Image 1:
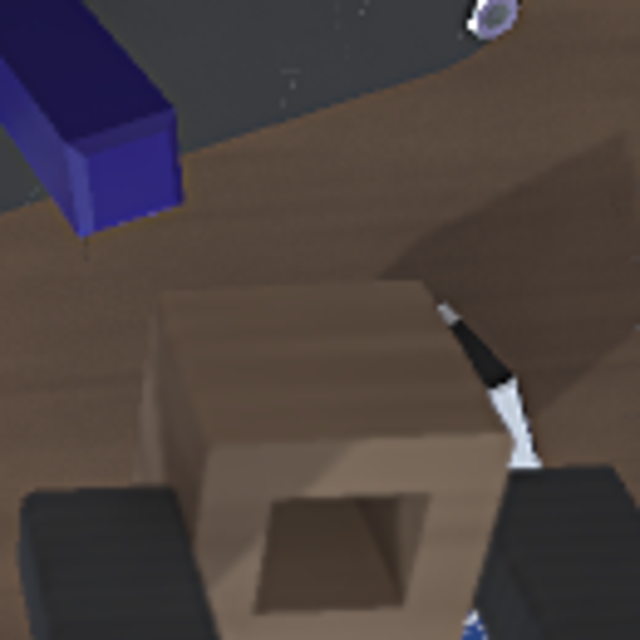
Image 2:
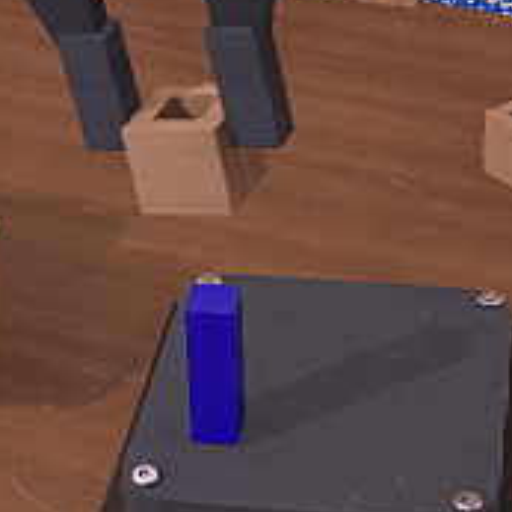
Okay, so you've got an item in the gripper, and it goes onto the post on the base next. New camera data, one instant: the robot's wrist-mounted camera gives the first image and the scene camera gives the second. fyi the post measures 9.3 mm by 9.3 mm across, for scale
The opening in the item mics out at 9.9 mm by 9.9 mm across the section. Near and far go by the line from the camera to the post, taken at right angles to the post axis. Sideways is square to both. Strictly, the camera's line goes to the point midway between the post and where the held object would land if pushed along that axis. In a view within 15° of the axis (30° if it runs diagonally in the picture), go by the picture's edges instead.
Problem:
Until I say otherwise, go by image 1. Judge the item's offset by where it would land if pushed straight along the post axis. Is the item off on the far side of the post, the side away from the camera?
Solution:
Yes
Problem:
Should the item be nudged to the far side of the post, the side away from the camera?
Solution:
No
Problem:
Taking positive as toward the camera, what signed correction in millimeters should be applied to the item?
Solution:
+3.6 mm
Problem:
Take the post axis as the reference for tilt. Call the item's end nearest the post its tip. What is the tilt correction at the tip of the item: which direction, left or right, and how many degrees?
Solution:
Left, 8.9°
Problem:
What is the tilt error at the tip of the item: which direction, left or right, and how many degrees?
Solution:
Right, 8.9°
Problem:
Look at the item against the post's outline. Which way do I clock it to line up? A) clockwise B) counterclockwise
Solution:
B
